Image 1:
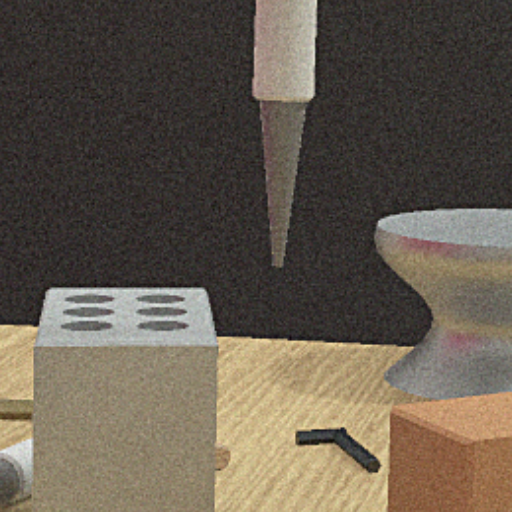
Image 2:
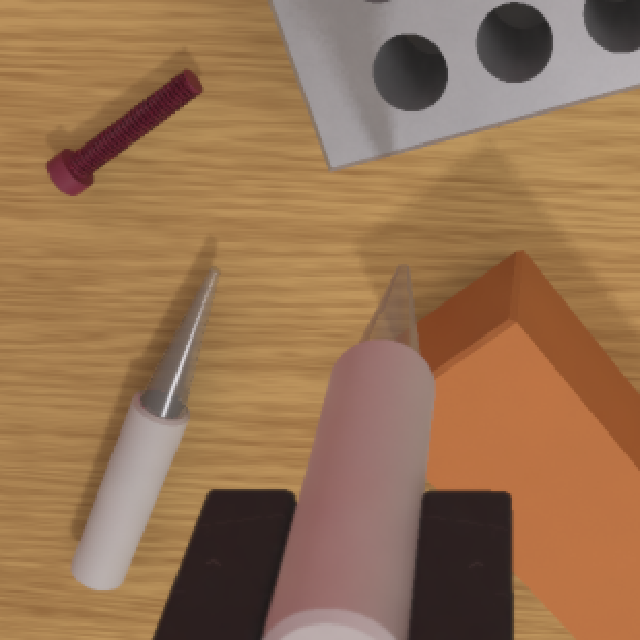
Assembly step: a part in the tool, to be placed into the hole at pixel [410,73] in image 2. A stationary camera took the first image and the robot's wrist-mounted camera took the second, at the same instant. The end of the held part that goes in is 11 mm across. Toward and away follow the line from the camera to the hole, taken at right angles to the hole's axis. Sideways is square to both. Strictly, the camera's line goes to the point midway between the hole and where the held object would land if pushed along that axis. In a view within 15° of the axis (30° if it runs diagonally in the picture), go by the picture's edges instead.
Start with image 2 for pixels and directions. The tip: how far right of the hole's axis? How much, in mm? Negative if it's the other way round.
9.7
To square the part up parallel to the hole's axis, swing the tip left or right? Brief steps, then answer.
Tip at (403,270)
50 mm back along its center line: (376,420)
If it were straight, that would be at (357,421)
The difference has a component of 17.6 px right
At about 7.78 px/mm, that's 17.6 / 7.78 = 2.3 mm
Its tail end leans asin(2.3 / 50) = 3° that way, so its tip points left
Final answer: right
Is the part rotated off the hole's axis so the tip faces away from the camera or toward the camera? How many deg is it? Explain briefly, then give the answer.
Tip at (403,270)
50 mm back along its center line: (376,420)
If it were straight, that would be at (357,421)
The difference has a component of 7.1 px toward the camera
At about 6.64 px/mm, that's 7.1 / 6.64 = 1.1 mm
Its tail end leans asin(1.1 / 50) = 1° that way, so its tip points away from the camera
Final answer: away, 1 degree
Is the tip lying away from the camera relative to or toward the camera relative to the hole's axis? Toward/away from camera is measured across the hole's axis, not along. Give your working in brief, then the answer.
Image 2: tip at (403,270), hole at (410,73)
Image 1: tip at (277,265), hole at (162,325)
Let g be the gap along the axis, d the offset away from image 2's camera, and s the offset to the right in image 2
s ≈ 9.7 mm
In image 2 it looks 28.1 mm out along the axis: 0.27 g + 0.96 d - 0.08 s = 28.1
In image 1 it looks 14.2 mm out along the axis: 0.98 g - 0.12 d + 0.16 s = 14.2
Solving: g = 16.0 mm, d = 25.6 mm
Final answer: away
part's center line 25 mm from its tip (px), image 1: (281,161)
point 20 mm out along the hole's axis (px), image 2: (394,107)
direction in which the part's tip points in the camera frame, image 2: [0.02, -0.54, 0.84]
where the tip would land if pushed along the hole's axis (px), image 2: (414,235)
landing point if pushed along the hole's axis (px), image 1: (276,331)
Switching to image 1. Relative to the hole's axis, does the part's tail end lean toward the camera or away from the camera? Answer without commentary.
away
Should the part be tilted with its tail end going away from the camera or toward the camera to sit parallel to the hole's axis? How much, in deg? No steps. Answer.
toward, 3 degrees
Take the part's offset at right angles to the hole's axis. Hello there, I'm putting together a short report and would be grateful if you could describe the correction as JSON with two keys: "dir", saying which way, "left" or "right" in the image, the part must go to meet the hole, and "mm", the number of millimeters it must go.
{"dir": "left", "mm": 26.7}
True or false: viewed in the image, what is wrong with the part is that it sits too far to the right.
True
